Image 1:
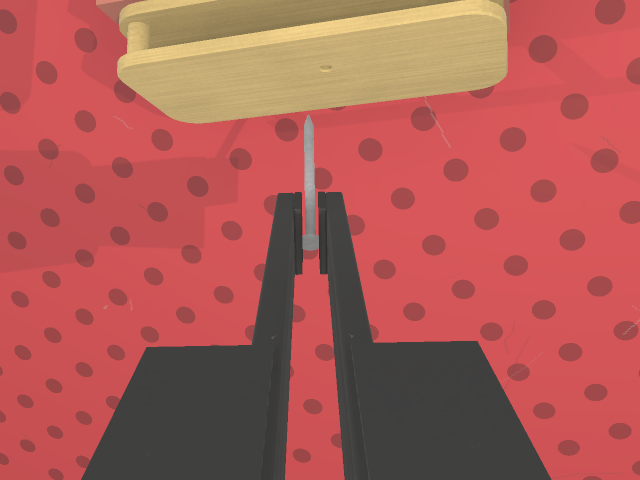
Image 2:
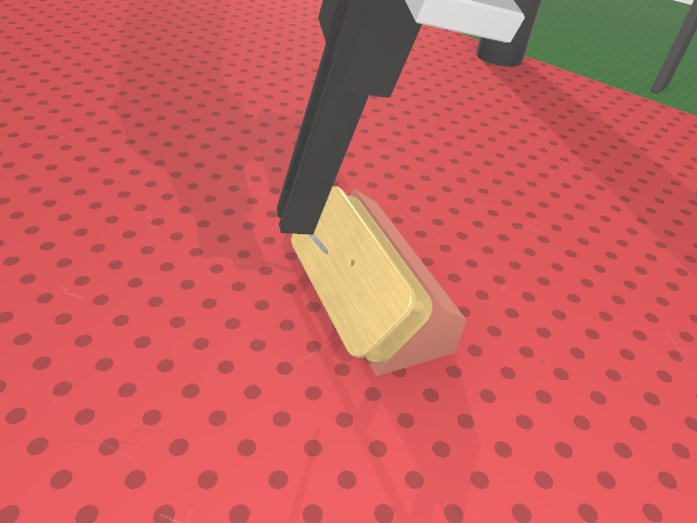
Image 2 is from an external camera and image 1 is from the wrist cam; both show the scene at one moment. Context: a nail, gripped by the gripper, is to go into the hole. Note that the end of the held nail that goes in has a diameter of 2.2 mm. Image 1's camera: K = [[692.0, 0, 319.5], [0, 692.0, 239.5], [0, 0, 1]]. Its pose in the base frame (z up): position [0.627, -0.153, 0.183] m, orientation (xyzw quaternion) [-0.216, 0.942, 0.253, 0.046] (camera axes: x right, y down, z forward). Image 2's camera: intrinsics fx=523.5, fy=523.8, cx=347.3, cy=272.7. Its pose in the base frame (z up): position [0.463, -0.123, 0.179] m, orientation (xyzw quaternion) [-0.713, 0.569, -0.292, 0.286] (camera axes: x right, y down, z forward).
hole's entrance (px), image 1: (326, 68)
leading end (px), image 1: (308, 114)
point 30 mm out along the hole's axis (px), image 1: (328, 196)
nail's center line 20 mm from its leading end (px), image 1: (309, 184)
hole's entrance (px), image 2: (351, 262)
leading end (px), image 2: (328, 254)
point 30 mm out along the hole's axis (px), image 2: (302, 239)
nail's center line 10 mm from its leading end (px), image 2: (318, 242)
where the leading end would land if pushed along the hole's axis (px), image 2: (342, 260)
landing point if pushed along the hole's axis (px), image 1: (307, 78)
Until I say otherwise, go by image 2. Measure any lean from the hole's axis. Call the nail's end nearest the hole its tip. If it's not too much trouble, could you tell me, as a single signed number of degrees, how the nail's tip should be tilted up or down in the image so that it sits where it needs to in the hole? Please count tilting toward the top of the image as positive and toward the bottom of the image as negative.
+16°
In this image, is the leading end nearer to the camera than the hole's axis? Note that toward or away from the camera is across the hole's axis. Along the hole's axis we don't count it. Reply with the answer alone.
no
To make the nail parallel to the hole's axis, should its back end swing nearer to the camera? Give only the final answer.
no
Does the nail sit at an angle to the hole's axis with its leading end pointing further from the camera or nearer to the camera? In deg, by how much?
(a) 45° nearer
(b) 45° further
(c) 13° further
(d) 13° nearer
c
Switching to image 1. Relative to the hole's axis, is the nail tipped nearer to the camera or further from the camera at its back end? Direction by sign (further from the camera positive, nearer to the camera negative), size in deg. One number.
-20
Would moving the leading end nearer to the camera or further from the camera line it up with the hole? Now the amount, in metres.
0.0048 m nearer
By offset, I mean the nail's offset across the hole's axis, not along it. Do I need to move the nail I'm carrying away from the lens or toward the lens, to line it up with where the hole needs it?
I need to move it toward the lens.
